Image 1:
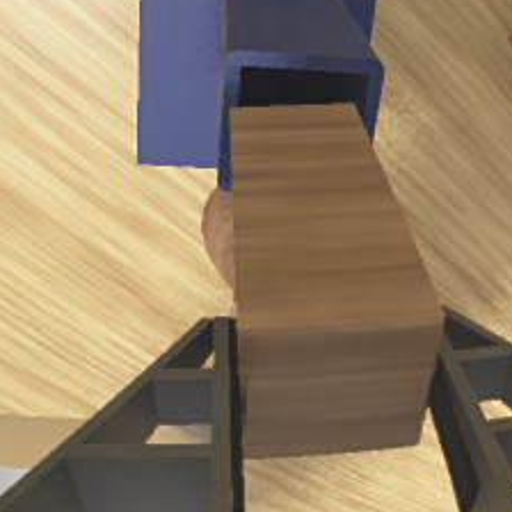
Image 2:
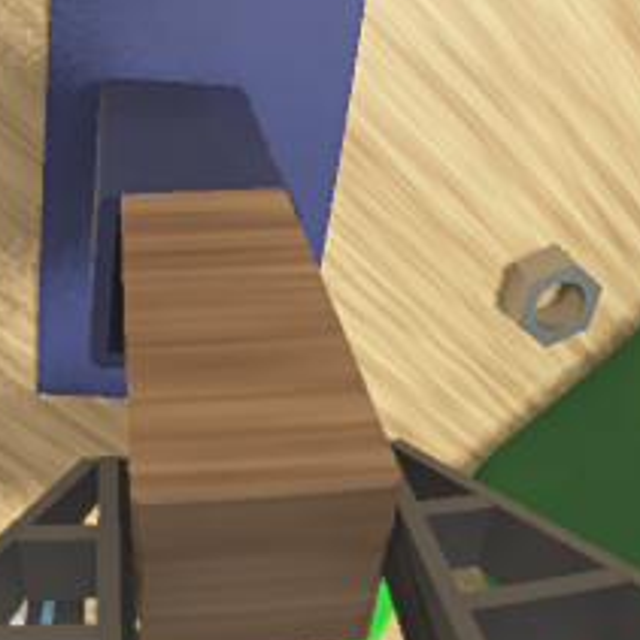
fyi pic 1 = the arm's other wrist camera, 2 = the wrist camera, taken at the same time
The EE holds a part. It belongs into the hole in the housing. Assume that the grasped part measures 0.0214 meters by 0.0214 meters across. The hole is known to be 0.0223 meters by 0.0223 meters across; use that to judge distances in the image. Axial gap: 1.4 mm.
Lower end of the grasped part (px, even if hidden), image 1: (291, 159)
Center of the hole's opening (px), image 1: (299, 128)
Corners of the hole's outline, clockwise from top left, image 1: (240, 65), (369, 74), (351, 186), (231, 180)
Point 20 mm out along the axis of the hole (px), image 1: (312, 183)
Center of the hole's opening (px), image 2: (191, 290)
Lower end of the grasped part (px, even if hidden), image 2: (202, 261)
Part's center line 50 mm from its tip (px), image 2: (252, 522)
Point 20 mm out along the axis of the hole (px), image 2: (205, 373)
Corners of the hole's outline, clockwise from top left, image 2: (117, 214), (281, 223), (259, 359), (107, 353)
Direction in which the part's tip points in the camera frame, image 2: [-0.04, -0.44, 0.90]
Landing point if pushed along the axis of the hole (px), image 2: (202, 256)
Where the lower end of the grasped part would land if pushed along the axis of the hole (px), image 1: (291, 155)

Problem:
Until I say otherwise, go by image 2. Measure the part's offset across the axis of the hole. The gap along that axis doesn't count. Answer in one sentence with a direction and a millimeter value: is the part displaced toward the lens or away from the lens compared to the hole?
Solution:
It is displaced 5 mm toward the lens.

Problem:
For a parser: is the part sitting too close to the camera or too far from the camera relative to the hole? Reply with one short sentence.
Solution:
It is too close to the camera.

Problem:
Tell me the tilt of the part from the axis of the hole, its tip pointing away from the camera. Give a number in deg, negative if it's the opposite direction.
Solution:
0

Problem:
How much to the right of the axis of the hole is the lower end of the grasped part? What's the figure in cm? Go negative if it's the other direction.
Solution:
0.2

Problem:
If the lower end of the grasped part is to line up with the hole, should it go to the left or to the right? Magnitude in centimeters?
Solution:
Left, 0.2 cm

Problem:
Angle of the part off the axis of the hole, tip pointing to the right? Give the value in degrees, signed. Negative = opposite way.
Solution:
0

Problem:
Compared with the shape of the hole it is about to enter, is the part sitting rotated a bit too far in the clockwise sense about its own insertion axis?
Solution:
No

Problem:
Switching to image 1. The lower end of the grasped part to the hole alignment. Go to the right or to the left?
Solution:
Right

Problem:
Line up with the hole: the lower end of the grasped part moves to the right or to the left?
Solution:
Right
